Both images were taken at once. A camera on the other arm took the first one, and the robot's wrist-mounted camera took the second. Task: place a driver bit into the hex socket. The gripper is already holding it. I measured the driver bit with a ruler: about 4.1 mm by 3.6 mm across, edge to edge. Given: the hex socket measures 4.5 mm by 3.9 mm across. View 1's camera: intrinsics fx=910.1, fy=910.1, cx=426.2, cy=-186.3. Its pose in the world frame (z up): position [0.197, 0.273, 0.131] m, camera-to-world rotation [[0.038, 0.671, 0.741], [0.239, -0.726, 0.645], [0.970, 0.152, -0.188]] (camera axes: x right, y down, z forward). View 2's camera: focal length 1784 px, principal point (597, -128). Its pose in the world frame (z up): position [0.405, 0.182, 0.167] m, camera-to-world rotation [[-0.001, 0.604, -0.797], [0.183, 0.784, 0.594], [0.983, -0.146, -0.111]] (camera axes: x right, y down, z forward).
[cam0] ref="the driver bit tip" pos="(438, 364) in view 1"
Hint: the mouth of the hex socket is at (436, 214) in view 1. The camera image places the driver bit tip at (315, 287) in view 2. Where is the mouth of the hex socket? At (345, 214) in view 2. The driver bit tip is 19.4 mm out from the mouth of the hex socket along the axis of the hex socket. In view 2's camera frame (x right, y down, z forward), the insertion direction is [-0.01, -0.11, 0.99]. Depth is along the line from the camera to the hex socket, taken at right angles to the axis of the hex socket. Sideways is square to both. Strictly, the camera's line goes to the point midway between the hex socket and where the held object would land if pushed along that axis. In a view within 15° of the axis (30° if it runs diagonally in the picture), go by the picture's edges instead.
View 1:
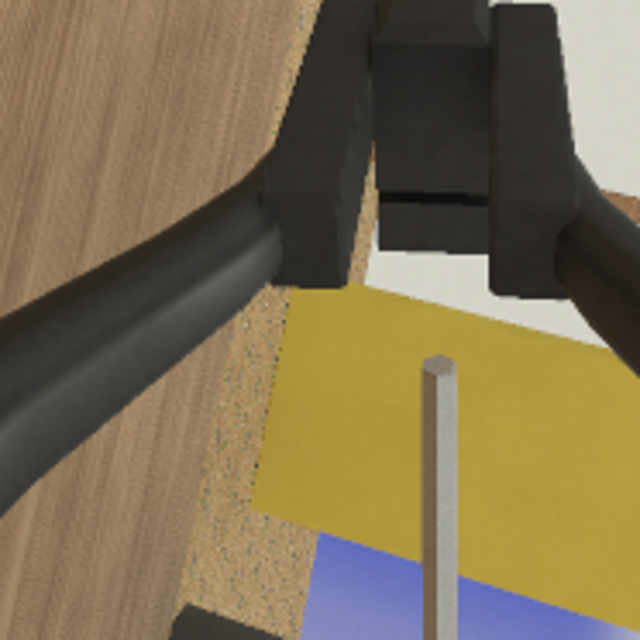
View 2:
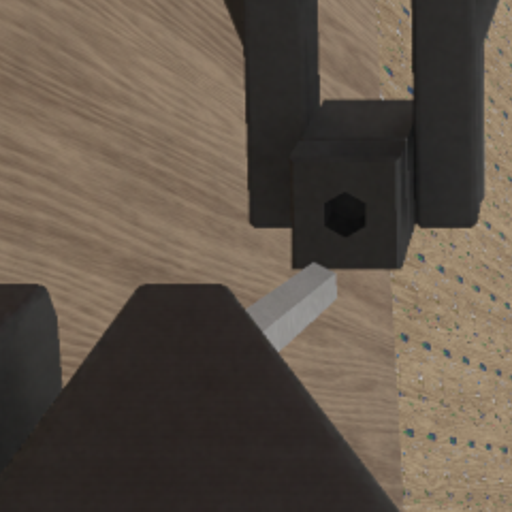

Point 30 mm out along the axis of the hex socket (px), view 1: (438, 440)
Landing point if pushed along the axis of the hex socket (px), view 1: (437, 214)
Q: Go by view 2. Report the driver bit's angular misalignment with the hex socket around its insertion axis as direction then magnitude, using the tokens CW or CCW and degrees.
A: CCW 5
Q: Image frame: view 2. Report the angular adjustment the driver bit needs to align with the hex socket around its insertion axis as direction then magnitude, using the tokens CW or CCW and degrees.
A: CW 5
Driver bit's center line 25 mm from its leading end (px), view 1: (440, 586)
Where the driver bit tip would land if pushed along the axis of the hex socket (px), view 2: (346, 215)
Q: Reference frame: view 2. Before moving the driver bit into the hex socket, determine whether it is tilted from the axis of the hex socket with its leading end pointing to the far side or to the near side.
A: Far side
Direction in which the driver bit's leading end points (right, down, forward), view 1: [-0.01, -1.00, -0.07]
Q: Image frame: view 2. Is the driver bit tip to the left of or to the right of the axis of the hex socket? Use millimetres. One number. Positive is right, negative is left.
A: 0.2
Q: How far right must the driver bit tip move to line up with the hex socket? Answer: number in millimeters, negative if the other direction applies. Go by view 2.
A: -0.2
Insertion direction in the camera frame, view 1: [-0.01, -0.95, -0.30]
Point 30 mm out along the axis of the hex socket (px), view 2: (292, 333)
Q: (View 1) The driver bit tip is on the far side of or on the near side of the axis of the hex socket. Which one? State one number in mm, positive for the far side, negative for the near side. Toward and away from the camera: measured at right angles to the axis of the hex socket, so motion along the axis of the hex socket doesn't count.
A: 0.1
